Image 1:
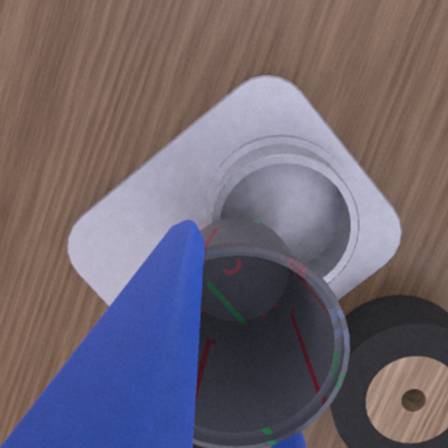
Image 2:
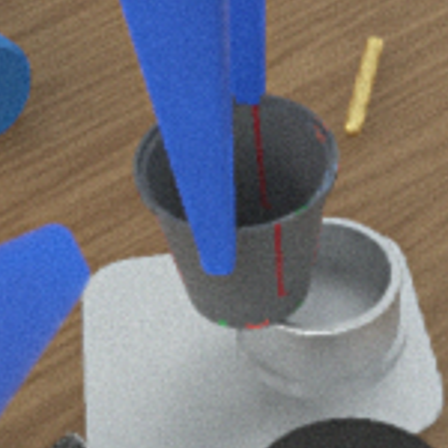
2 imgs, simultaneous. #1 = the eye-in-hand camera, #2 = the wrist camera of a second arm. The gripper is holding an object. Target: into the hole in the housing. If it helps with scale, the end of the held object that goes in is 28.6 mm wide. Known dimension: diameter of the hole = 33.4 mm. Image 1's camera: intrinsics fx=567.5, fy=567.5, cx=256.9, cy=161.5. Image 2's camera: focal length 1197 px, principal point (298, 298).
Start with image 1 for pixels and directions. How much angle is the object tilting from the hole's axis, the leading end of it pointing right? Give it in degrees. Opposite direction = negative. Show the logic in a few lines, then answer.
Leading end at (236, 271)
30 mm back along its center line: (237, 330)
If it were straight, that would be at (234, 326)
The difference has a component of 2.0 px right
At about 4.94 px/mm, that's 2.0 / 4.94 = 0.4 mm
Its back end leans asin(0.4 / 30) = 1° that way, so its leading end points left
Final answer: -1
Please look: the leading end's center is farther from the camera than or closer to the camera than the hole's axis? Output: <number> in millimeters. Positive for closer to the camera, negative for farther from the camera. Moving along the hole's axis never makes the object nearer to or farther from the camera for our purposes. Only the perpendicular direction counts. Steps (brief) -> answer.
Image 1: leading end at (236, 271), hole at (285, 228)
Image 2: leading end at (248, 281), hole at (319, 271)
Let g be the gap along the axis, d the offset away from image 1's camera, and s the offset to the right in image 1
s ≈ -13.4 mm
In image 1 it looks 7.5 mm out along the axis: 0.31 g + 0.94 d + 0.14 s = 7.5
In image 2 it looks -1.7 mm out along the axis: 0.7 g - 0.64 d - 0.31 s = -1.7
Solving: g = 0.6 mm, d = 9.8 mm
Final answer: -9.8
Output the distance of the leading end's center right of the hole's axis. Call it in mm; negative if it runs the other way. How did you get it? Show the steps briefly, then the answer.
Leading end at (236, 271), hole at (285, 228)
Gap along the axis ≈ 0.7 mm
Pushed straight in, it lands at (236, 270)
Its miss has a component of 52.8 px left
Scale that way ≈ 3.94 px/mm
Offset = 52.8 / 3.94 = 13.4 mm
Final answer: -13.4
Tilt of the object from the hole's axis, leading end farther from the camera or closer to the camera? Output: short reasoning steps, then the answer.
Leading end at (236, 271)
30 mm back along its center line: (237, 330)
If it were straight, that would be at (234, 326)
The difference has a component of 4.6 px farther from the camera
At about 4.59 px/mm, that's 4.6 / 4.59 = 1.0 mm
Its back end leans asin(1.0 / 30) = 2° that way, so its leading end points closer to the camera
Final answer: Closer
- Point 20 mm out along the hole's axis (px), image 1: (292, 255)
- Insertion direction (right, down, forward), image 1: [-0.03, -0.18, 0.98]
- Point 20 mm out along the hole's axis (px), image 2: (317, 208)
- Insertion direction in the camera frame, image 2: [0.04, 0.68, 0.73]
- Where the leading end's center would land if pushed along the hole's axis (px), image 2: (248, 283)
